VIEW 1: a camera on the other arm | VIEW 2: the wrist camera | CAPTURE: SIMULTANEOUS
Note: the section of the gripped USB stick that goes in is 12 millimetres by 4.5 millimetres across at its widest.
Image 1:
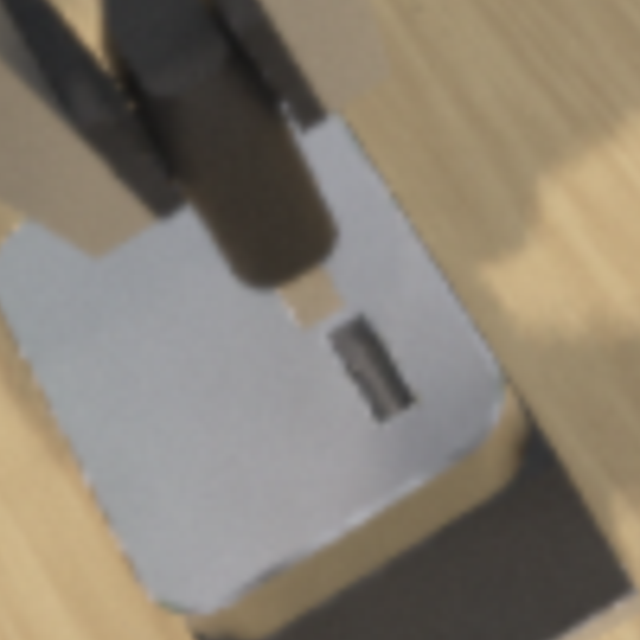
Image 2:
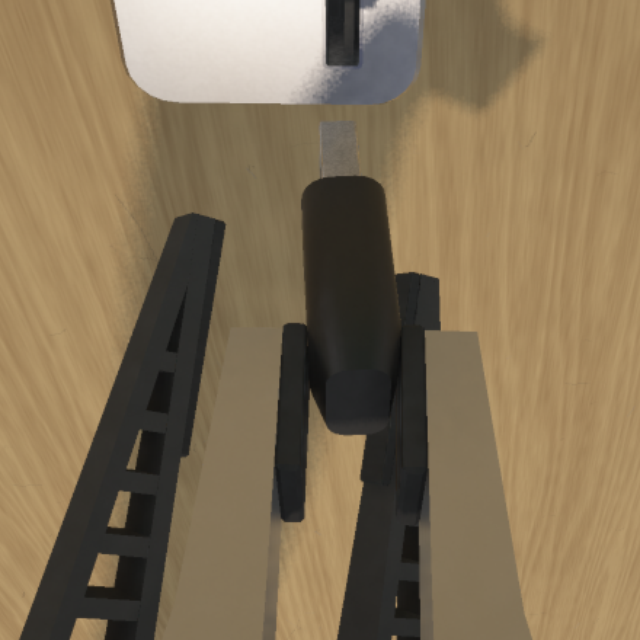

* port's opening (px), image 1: (371, 368)
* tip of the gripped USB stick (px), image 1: (294, 270)
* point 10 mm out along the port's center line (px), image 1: (342, 330)
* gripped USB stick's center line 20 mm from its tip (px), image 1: (232, 156)
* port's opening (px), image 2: (342, 29)
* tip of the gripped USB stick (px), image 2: (337, 157)
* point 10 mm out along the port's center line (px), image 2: (341, 74)
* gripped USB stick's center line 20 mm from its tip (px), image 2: (347, 275)
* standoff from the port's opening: 25.6 mm
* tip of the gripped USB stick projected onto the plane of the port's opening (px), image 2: (341, 34)
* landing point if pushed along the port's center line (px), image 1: (373, 374)
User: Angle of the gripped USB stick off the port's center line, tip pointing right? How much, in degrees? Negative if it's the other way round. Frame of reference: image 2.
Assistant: -5
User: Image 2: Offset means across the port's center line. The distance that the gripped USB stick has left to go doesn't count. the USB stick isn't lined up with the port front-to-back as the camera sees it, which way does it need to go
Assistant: forward, toward the camera
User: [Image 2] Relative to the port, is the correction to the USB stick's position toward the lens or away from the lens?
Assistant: Toward the lens
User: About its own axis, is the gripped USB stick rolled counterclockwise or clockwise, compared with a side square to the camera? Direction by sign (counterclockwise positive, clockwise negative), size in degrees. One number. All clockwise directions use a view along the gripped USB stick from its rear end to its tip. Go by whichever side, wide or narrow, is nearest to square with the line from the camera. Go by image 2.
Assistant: -4
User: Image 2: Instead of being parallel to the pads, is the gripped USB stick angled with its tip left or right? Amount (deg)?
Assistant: 5° left
